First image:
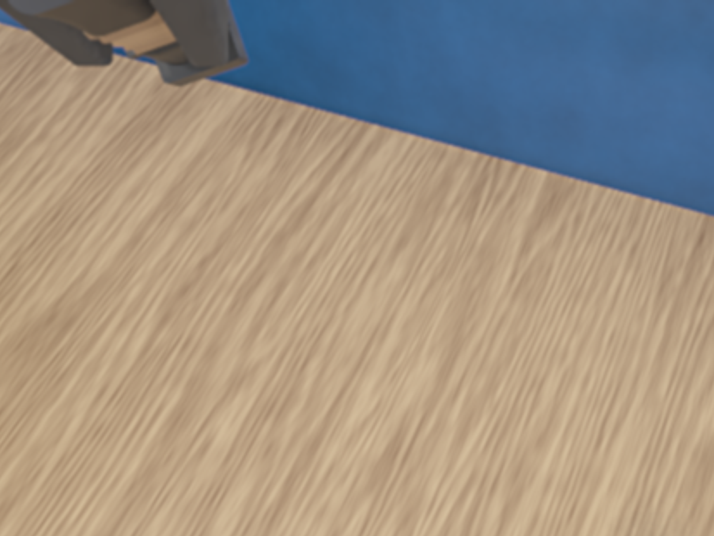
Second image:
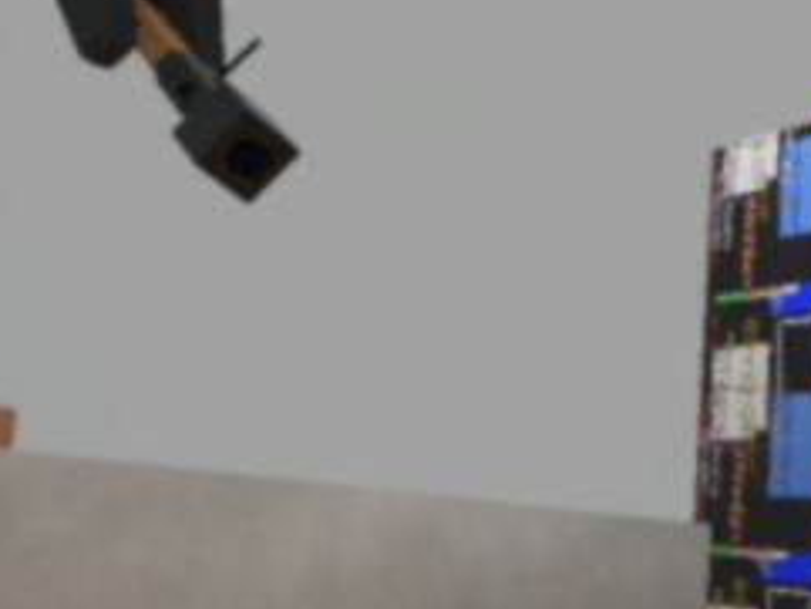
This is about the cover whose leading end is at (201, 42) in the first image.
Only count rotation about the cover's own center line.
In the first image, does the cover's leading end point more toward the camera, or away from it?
Away
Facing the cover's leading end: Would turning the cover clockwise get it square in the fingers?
No
